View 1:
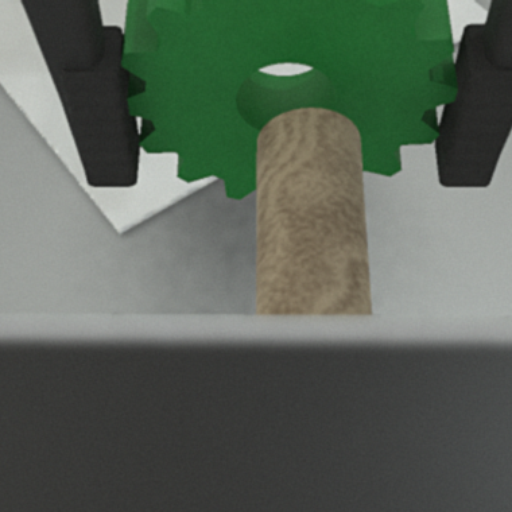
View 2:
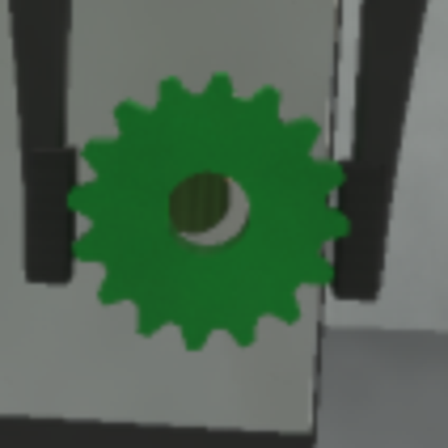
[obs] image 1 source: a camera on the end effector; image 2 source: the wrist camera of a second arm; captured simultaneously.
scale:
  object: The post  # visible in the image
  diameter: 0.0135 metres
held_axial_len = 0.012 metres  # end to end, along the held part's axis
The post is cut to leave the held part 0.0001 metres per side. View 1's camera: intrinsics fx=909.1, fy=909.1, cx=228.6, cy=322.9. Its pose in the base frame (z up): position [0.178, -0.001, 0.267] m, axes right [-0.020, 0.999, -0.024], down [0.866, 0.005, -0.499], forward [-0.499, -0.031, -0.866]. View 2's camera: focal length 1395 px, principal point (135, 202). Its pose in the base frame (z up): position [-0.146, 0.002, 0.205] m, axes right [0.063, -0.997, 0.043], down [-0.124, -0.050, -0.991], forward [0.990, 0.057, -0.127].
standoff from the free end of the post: 7.9 mm
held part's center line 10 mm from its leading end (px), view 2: (207, 212)
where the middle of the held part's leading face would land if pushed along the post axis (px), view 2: (208, 199)
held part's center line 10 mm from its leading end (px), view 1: (285, 48)
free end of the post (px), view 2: (193, 196)
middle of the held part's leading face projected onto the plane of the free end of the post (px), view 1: (287, 146)
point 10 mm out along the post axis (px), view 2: (191, 203)
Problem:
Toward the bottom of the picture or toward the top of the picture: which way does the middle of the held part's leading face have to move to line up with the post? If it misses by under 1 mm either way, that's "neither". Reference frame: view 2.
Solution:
neither
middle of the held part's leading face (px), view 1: (286, 101)
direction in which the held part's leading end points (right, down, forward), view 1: [-0.02, 0.87, -0.50]
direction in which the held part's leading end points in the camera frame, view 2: [0.06, -0.12, 0.99]
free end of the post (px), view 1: (308, 144)
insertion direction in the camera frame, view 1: [-0.02, 0.87, -0.50]
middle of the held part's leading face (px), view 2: (208, 205)
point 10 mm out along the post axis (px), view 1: (306, 87)
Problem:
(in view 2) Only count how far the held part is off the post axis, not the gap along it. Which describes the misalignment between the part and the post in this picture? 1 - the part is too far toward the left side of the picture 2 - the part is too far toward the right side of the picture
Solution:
2
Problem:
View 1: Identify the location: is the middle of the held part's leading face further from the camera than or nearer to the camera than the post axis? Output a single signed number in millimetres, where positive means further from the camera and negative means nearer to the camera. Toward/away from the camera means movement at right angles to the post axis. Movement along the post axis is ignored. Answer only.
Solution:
0.2
